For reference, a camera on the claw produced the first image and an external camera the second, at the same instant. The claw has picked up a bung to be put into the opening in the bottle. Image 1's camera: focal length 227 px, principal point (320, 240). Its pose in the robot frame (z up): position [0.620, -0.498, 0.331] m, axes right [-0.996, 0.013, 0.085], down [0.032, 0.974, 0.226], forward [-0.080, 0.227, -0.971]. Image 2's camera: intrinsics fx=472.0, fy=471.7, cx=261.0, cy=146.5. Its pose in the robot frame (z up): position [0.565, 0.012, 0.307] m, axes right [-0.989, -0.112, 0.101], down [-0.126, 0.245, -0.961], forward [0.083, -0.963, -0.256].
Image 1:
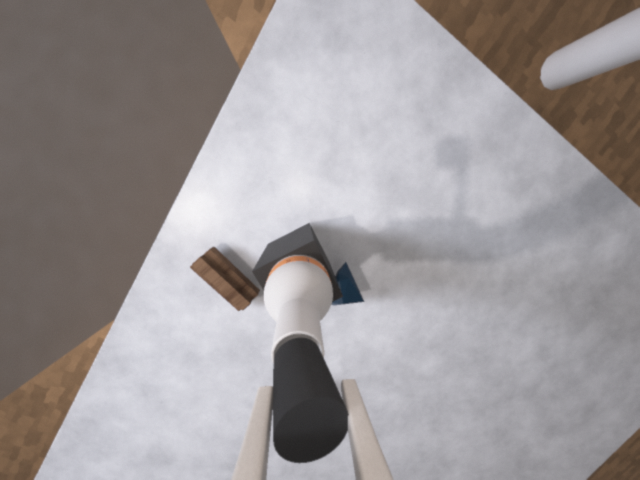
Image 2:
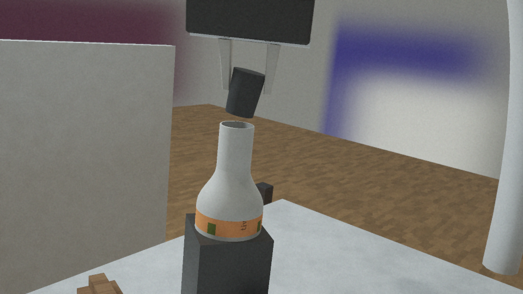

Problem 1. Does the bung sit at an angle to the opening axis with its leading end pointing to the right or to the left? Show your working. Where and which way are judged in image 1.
Leading end at (297, 358)
30 mm back along its center line: (308, 408)
If it were straight, that would be at (296, 411)
The difference has a component of 11.4 px to the right
At about 2.39 px/mm, that's 11.4 / 2.39 = 4.8 mm
Its rear end leans asin(4.8 / 30) = 9° that way, so its leading end points to the left
Answer: left

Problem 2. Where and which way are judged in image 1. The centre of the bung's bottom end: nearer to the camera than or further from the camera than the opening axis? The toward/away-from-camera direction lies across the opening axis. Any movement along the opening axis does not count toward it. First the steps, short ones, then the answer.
Image 1: leading end at (297, 358), opening at (298, 355)
Image 2: leading end at (239, 113), opening at (237, 124)
Let g be the gap along the axis, d the offset away from image 1's camera, and s the offset to the right in image 1
s ≈ -0.2 mm
In image 1 it looks 1.9 mm out along the axis: 0.64 g + 0.77 d = 1.9
In image 2 it looks 10.0 mm out along the axis: 0.98 g - 0.21 d - 0.04 s = 10.0
Solving: g = 9.1 mm, d = -5.1 mm
Answer: nearer

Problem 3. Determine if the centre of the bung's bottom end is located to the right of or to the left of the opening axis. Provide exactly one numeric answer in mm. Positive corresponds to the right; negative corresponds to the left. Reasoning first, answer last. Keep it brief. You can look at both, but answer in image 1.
Leading end at (297, 358), opening at (298, 355)
Gap along the axis ≈ 9.2 mm
Pushed straight in, it lands at (297, 347)
Its miss has a component of 0.4 px to the left
Scale that way ≈ 1.7 px/mm
Offset = 0.4 / 1.7 = 0.2 mm
Answer: -0.2
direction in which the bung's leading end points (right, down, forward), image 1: [-0.24, -0.20, 0.95]
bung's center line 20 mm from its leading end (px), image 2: (244, 92)
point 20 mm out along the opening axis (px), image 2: (239, 102)
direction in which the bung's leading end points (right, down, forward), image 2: [-0.26, 0.93, 0.25]
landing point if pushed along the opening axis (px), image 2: (238, 123)

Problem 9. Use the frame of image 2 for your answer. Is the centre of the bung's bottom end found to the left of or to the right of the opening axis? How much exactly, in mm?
right, 0.7 mm
